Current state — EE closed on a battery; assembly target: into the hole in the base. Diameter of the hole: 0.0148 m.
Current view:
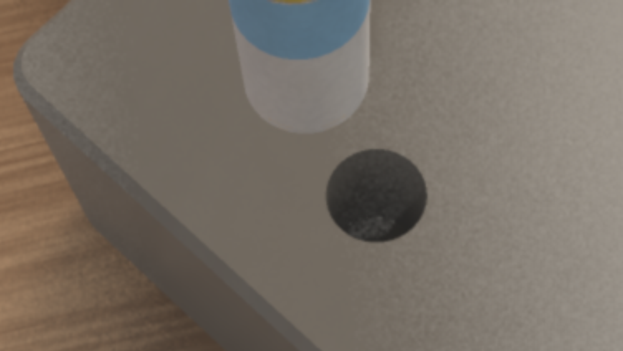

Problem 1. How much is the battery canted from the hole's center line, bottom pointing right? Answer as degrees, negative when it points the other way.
0
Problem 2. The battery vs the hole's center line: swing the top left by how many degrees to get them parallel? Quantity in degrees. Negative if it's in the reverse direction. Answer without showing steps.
0
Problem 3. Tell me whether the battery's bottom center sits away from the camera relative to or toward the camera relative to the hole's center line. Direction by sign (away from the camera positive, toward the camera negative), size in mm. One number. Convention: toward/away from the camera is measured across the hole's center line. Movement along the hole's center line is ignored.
-2.3
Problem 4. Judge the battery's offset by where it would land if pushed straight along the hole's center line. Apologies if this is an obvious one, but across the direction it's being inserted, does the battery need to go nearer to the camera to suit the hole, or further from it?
further
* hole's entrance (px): (376,195)
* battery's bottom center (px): (306,78)
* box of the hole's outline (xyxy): [326, 149, 426, 242]
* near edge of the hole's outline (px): (377,242)
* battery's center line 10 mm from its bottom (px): (302,27)
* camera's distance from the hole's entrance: 17.2 cm
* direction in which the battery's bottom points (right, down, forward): [0.03, 0.22, 0.97]
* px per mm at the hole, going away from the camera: 6.4
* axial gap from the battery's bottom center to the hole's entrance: 36.3 mm
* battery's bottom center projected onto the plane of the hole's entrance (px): (316,211)
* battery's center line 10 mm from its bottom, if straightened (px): (302,27)
